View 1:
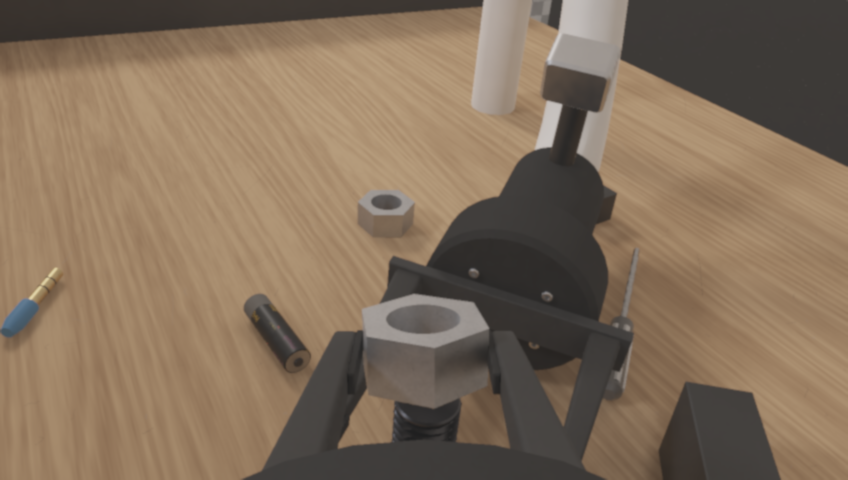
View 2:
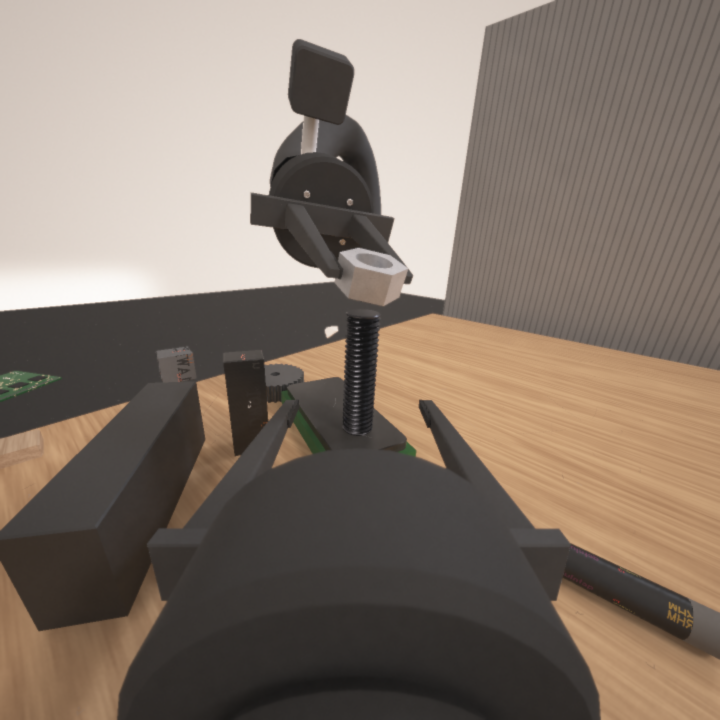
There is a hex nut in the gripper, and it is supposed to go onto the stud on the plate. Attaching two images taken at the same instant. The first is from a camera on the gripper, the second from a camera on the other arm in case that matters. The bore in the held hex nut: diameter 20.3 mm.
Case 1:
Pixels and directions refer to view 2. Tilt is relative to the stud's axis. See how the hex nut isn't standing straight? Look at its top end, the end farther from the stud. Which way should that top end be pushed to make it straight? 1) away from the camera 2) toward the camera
1

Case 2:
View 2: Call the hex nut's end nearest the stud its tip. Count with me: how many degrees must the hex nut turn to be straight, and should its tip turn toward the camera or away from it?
14 degrees, toward the camera.

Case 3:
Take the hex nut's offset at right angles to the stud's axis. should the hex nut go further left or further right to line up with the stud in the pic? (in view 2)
further left

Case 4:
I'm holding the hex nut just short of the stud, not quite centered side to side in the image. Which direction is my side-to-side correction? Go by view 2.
Leftward.
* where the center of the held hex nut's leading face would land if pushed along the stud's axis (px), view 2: (365, 311)

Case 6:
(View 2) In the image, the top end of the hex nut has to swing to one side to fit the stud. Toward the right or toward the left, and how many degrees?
Toward the left, 10°

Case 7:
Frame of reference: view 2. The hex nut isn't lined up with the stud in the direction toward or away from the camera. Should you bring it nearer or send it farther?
Nearer

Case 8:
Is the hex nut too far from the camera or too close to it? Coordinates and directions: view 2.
Too far from the camera, by 3.1 mm.
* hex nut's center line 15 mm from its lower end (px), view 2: (373, 264)
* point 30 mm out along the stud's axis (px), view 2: (366, 256)
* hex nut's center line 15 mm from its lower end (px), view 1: (423, 325)
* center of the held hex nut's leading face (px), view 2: (366, 290)
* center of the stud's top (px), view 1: (428, 399)
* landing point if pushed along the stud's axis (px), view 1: (420, 404)
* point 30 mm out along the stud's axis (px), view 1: (436, 319)
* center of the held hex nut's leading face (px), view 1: (423, 375)
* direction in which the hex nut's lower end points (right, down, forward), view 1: [0.00, 0.96, 0.28]
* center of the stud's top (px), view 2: (363, 312)
